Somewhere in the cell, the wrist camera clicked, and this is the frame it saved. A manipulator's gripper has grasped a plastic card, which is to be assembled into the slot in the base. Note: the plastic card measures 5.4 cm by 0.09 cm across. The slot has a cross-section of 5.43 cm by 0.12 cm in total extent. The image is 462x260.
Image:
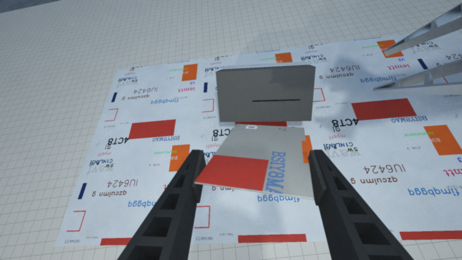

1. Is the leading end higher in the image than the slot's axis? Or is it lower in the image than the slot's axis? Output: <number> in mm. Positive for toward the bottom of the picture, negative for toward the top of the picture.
2.5

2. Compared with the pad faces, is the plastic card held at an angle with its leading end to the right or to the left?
Right

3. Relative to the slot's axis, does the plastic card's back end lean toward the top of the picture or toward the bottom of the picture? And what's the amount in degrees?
1 degree down

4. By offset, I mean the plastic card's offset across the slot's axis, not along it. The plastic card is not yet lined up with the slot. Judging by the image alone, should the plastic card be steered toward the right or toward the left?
Toward the right

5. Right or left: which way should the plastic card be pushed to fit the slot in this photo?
It should be pushed to the right.

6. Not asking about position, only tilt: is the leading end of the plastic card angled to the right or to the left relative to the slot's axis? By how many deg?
7 degrees right

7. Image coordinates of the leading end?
[268, 126]

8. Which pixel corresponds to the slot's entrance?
[275, 100]

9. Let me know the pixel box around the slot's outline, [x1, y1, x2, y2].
[253, 99, 299, 101]

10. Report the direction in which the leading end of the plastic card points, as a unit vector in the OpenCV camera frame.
[0.26, -0.37, 0.89]

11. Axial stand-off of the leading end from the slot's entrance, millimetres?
Can't tell exactly from nearly end-on: about 81 to 108 mm. A look from the side would help.

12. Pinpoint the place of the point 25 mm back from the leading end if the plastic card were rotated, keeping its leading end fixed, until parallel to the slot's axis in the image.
[269, 137]

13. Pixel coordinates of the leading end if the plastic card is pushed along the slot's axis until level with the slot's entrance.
[267, 102]
